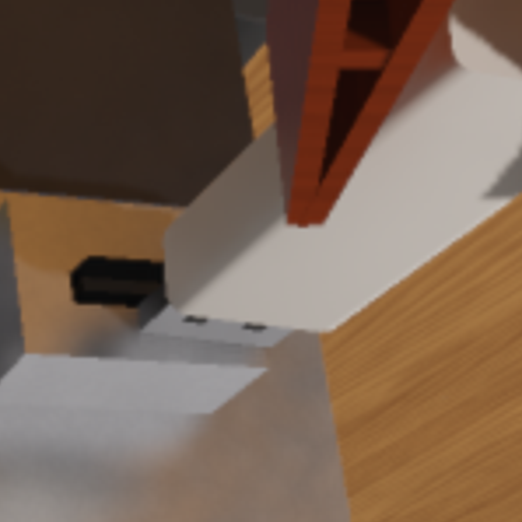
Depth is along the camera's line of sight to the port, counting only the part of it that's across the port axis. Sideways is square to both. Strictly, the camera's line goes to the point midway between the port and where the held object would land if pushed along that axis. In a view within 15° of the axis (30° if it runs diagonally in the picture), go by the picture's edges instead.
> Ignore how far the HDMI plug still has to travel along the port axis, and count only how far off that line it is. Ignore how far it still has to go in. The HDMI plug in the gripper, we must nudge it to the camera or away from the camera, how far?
To the camera, 2 mm.
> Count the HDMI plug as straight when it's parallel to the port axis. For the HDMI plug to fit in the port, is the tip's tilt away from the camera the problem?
Yes
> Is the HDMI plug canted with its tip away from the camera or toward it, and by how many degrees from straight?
Tip away from the camera, 3°
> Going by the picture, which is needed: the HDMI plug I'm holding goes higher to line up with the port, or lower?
higher
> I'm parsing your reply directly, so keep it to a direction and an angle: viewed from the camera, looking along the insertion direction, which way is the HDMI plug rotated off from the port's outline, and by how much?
clockwise 4°
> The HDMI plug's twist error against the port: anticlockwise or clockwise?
The twist error is clockwise.
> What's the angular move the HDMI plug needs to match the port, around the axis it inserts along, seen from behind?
4 degrees counterclockwise
